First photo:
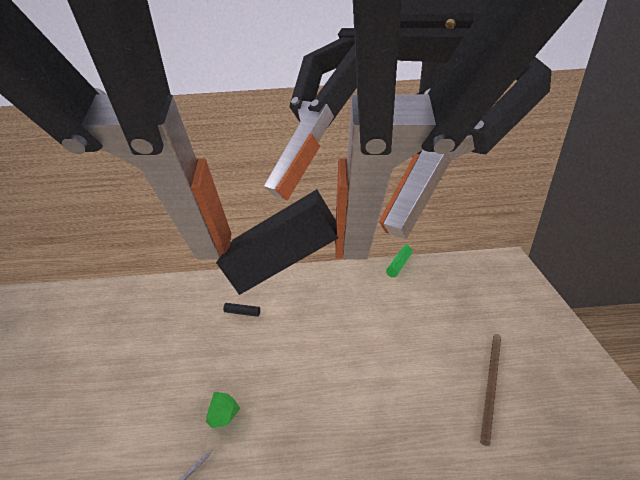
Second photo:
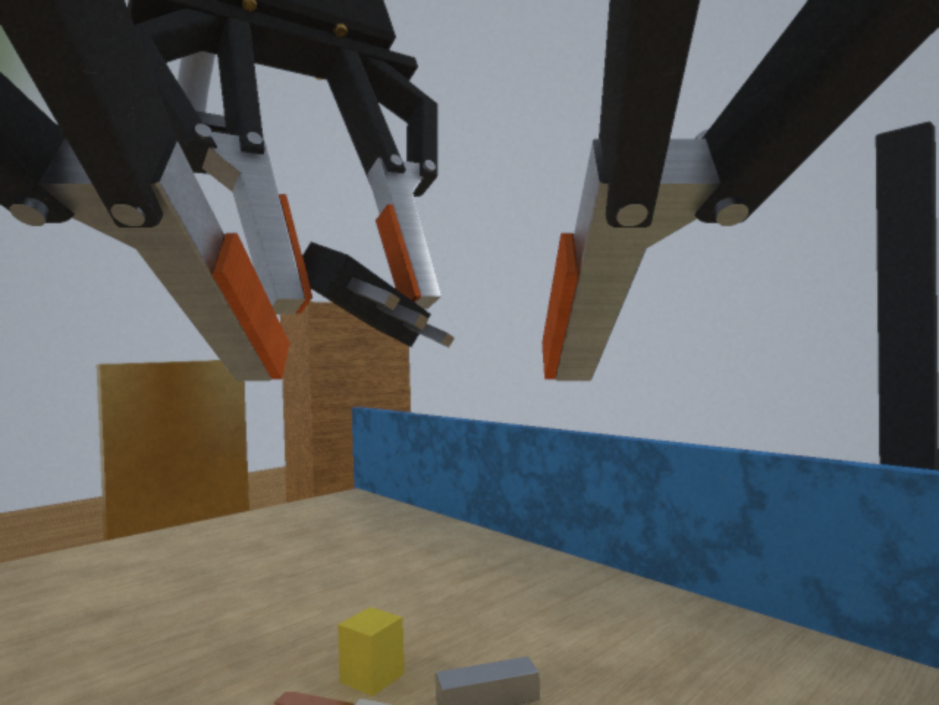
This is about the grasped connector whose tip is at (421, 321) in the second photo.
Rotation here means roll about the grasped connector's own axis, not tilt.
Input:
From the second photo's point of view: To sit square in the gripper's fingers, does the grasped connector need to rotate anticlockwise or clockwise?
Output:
Anticlockwise
